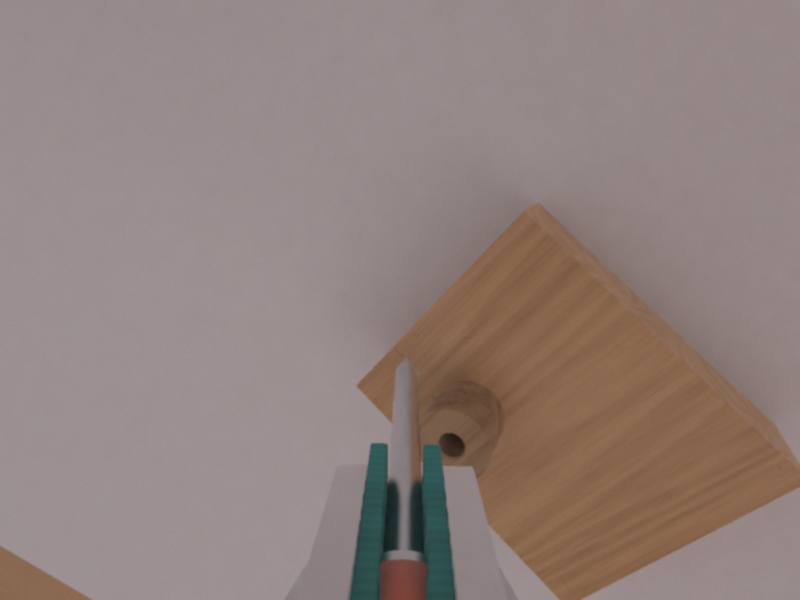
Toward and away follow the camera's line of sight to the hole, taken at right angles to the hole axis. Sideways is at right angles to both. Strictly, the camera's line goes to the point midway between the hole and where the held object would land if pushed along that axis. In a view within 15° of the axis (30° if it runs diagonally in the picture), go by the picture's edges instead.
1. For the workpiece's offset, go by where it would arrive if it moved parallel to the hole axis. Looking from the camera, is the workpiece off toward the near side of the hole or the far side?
Near side
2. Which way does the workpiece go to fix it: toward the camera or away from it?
Away from the camera, 9 mm.
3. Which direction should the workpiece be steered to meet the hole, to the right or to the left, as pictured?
It should be steered to the right.
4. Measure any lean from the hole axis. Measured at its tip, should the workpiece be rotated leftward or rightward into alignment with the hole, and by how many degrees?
Rightward, 19°
